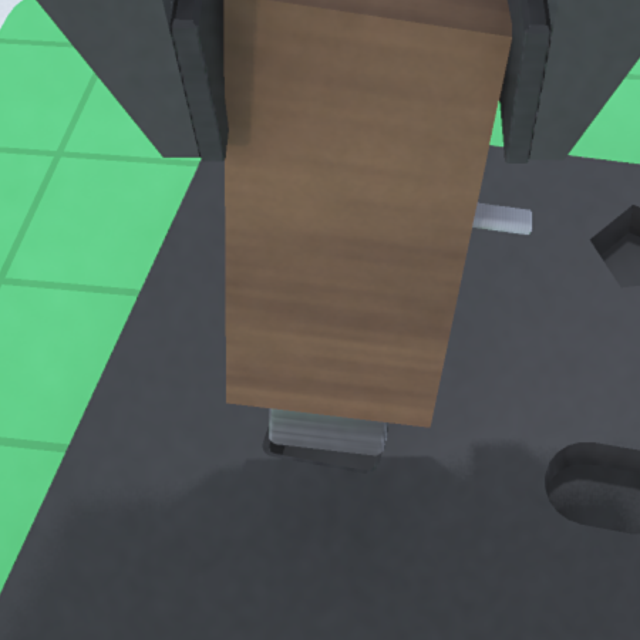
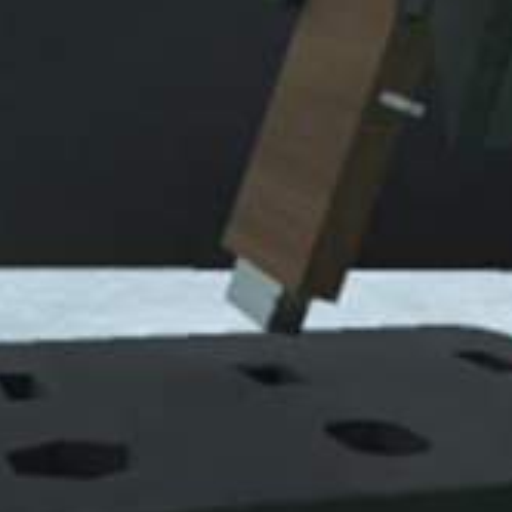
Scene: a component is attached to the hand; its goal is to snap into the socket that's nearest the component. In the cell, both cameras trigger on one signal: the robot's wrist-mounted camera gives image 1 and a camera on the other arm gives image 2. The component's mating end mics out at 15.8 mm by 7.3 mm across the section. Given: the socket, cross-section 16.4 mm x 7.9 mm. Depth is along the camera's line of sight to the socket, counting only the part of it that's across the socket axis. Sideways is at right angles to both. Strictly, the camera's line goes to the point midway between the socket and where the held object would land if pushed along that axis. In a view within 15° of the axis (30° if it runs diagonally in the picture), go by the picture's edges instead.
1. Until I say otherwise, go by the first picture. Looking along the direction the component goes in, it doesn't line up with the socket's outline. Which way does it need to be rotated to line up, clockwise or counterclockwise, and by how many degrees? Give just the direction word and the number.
clockwise 9.7

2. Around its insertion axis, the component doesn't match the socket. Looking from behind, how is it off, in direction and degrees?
Counter-clockwise by 9.7°

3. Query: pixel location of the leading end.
(328, 429)

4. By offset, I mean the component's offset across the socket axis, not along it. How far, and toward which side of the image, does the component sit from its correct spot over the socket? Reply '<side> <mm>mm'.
right 0.7mm

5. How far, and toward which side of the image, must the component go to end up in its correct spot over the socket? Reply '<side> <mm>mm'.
left 0.7mm

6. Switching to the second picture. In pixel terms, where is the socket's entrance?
(271, 372)

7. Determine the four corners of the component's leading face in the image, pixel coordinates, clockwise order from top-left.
(224, 299), (257, 306), (299, 337), (264, 330)

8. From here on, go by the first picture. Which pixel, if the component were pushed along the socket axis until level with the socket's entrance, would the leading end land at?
(339, 459)

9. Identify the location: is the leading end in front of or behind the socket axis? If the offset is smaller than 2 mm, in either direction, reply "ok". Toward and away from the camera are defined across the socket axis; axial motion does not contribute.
in front

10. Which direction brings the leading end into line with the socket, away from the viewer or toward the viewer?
away

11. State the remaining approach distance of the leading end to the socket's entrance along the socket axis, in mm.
10.2 mm

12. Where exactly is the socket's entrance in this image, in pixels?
(325, 435)

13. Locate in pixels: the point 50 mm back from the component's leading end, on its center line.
(359, 131)

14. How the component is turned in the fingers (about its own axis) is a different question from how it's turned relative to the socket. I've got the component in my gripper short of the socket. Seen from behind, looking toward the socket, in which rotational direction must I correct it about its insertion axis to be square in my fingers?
Counter-clockwise

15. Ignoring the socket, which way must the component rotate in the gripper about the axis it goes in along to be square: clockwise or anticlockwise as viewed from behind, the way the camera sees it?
anticlockwise

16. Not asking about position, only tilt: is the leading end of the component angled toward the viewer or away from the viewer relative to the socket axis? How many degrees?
toward, 8.4°

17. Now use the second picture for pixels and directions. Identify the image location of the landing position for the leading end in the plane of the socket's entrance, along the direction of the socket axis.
(259, 377)

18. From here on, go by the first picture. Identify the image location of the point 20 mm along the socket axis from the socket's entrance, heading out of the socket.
(301, 371)

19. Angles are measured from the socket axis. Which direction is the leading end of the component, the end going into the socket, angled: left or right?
left

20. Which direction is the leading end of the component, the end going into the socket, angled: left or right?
left

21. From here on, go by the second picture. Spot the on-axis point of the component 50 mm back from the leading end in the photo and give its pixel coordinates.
(363, 29)

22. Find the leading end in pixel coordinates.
(260, 318)

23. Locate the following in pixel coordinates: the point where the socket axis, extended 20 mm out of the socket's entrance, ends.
(274, 257)

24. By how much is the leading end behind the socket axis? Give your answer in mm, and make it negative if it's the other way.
-4.1

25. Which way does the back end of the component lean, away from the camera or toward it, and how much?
Toward the camera, 2.6 degrees.
